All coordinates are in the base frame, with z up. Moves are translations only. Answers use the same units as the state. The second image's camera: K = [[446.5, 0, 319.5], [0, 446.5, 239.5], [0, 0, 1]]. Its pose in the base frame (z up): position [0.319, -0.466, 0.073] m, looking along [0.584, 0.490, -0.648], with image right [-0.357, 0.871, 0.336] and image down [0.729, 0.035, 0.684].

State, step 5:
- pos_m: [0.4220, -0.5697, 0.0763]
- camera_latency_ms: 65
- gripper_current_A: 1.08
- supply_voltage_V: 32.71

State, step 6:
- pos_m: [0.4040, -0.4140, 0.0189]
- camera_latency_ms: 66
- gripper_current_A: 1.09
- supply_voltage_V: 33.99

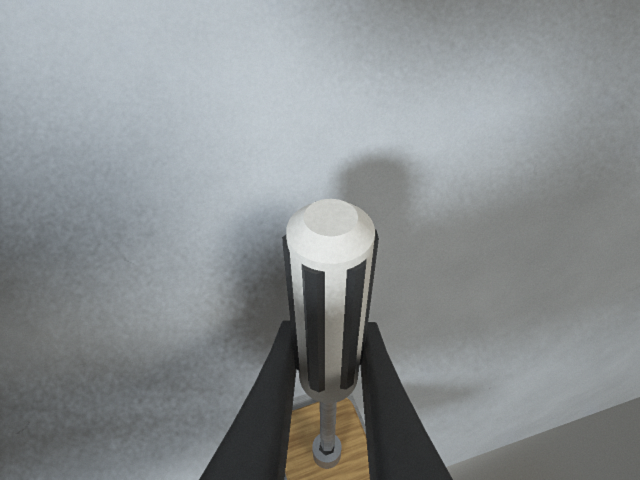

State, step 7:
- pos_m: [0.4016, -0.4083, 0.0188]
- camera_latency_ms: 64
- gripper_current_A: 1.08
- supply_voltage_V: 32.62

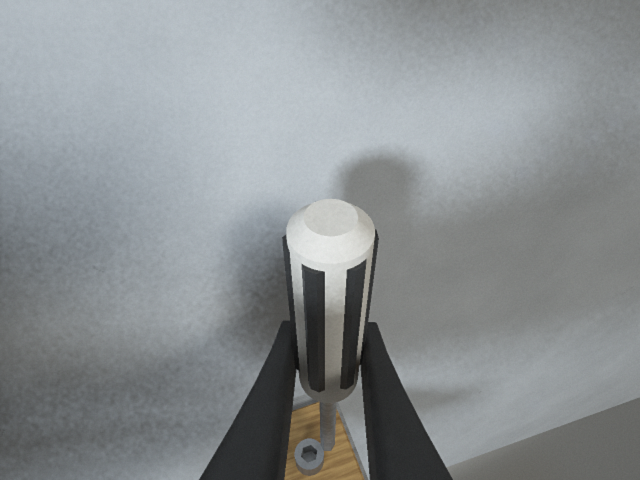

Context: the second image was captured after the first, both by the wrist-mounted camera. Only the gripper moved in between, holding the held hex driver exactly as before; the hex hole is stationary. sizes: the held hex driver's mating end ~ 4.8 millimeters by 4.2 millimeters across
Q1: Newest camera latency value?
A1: 64 ms
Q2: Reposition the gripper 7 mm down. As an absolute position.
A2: [0.4016, -0.4083, 0.0118]
